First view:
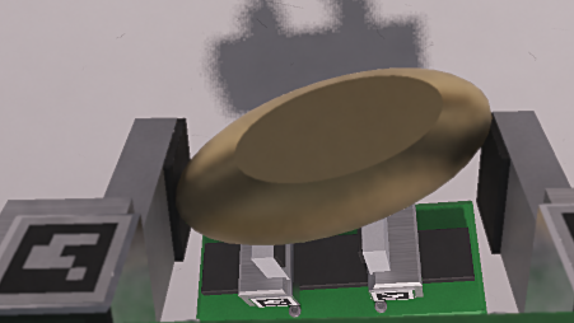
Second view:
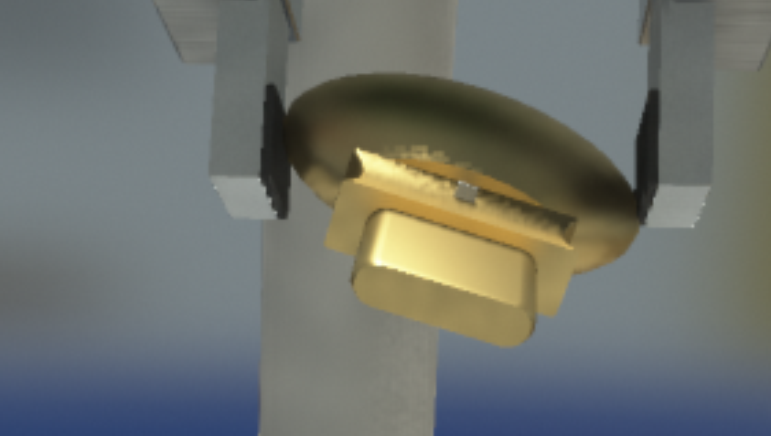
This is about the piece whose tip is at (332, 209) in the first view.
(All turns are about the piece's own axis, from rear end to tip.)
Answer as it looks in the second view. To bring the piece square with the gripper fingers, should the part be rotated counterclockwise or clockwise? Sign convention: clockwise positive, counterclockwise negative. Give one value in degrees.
-17

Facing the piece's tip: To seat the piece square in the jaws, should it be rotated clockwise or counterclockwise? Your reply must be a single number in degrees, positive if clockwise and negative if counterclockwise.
-17

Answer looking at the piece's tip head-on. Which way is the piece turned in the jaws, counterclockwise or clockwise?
clockwise

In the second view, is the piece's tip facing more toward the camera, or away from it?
toward

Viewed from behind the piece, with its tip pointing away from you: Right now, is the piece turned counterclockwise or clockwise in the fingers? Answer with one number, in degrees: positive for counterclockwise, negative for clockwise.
17
